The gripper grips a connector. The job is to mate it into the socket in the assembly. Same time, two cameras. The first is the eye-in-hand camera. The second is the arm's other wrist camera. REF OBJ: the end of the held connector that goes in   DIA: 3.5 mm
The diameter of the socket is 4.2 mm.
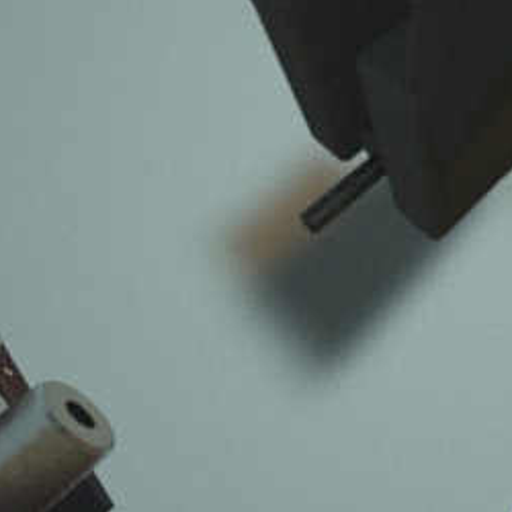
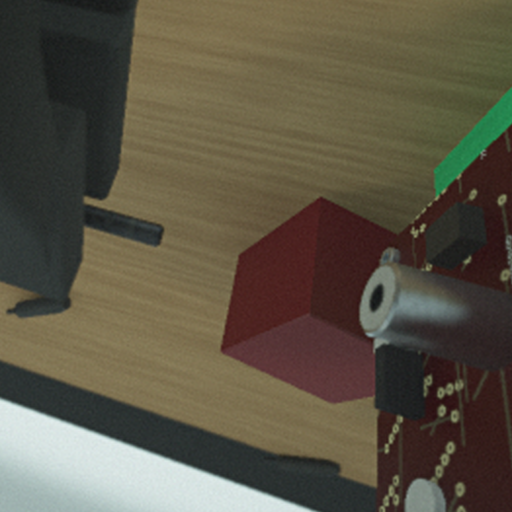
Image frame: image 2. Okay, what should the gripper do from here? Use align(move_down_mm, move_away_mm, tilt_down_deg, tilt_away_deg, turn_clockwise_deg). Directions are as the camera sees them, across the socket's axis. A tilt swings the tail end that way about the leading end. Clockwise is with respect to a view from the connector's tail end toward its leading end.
align(0.0, 0.0, 0, 0, 0)
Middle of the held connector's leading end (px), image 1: [305, 226]
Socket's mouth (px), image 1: [80, 414]
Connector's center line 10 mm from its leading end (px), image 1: [362, 178]
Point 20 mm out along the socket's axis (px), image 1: [238, 282]
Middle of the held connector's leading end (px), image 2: [162, 237]
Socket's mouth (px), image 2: [376, 298]
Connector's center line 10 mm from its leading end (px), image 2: [98, 218]
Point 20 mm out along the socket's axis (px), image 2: [232, 257]
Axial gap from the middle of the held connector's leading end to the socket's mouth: 30.4 mm
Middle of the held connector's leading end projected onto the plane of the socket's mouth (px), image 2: [377, 297]
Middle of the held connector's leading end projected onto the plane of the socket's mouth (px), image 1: [79, 414]
